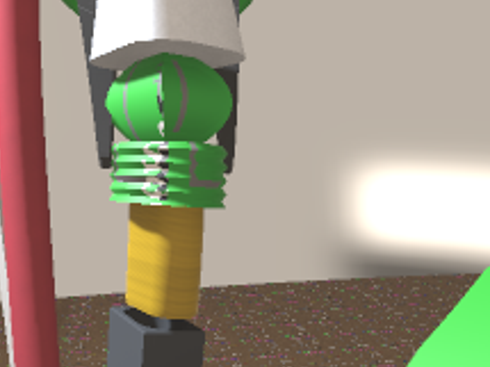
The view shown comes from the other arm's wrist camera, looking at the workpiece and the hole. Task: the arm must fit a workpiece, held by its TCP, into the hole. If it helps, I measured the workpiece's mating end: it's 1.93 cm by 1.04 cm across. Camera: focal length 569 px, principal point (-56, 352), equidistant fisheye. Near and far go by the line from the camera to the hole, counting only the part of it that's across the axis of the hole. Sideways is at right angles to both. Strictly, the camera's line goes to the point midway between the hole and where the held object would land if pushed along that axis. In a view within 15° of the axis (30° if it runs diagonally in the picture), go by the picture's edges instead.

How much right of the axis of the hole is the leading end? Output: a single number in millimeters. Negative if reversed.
1.0
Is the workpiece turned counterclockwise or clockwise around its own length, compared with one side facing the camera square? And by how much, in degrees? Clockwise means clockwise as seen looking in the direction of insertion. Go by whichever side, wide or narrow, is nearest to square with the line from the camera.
counterclockwise, 32°
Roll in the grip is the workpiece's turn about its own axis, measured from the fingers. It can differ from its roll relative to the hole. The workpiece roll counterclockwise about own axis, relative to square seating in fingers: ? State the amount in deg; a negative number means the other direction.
31
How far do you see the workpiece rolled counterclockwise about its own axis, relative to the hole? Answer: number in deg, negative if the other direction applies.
9
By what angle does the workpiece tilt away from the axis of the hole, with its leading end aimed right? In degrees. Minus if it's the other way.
-1
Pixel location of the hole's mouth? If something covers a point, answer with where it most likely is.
(154, 317)
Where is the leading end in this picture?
(160, 308)
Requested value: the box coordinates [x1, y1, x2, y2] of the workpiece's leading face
[127, 299, 195, 319]
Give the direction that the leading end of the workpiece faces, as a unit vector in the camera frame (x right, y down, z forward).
[0.02, 0.96, 0.29]
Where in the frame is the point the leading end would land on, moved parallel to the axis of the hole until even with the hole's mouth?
(159, 320)
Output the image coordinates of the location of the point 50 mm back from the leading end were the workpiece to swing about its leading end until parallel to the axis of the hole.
(162, 60)
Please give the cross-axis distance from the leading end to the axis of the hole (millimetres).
2.6 mm
